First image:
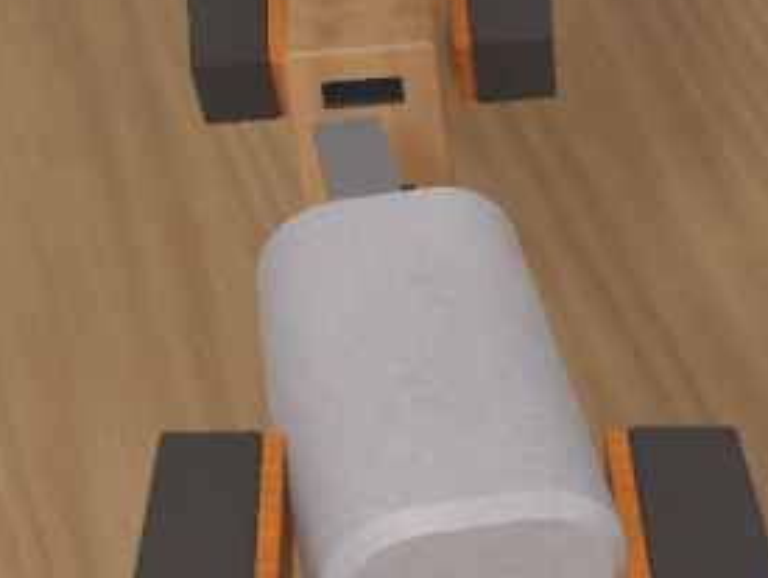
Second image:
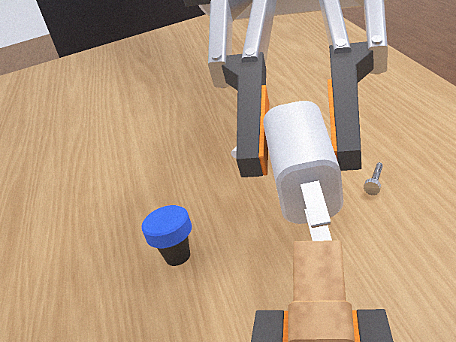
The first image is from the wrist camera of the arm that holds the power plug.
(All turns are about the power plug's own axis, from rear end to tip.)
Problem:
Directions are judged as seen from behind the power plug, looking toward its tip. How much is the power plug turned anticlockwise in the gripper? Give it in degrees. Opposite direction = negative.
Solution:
-0.5
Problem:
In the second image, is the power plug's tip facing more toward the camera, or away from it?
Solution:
Toward
